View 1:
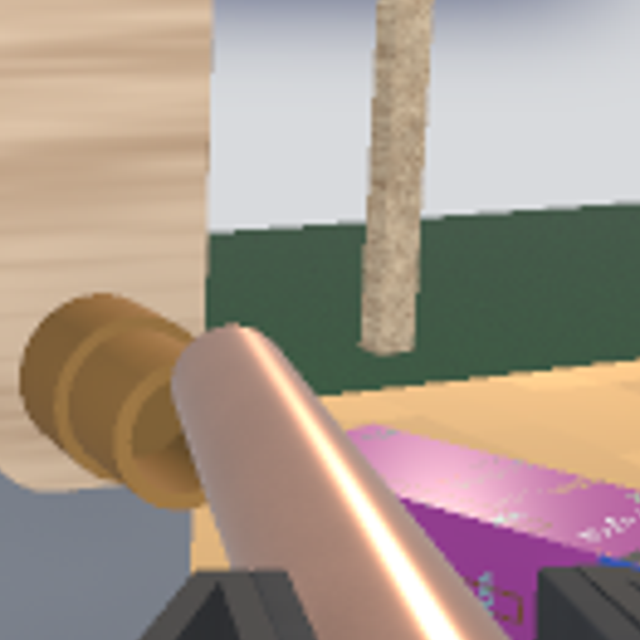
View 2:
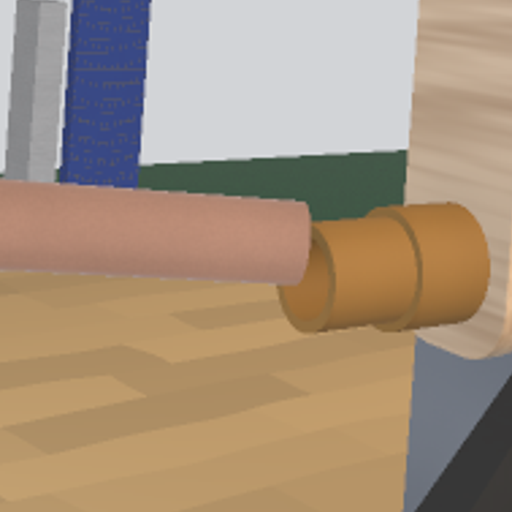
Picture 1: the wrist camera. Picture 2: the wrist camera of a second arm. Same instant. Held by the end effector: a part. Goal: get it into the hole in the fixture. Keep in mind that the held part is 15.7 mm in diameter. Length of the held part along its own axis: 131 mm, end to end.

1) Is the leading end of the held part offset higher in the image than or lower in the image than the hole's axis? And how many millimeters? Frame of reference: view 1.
higher, 8 mm

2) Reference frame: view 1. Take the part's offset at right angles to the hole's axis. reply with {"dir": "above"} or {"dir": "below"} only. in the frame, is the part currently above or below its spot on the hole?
{"dir": "above"}

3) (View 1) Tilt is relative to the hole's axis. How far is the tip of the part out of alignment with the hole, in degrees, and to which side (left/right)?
19 degrees, right

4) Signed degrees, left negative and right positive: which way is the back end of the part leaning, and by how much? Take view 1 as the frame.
-19°

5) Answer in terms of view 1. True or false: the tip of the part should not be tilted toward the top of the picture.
False

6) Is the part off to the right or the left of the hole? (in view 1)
It's off to the right.

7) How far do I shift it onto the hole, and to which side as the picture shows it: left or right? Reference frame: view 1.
4 mm to the left
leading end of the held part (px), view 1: [230, 384]
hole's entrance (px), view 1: [187, 435]
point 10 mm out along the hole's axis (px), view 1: [217, 455]
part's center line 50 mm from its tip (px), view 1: [278, 471]
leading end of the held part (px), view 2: [299, 243]
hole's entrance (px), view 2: [305, 278]
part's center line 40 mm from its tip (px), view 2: [82, 229]
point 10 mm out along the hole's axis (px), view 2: [260, 282]
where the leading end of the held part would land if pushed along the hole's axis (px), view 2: [319, 241]
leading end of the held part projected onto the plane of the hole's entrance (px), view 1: [216, 376]
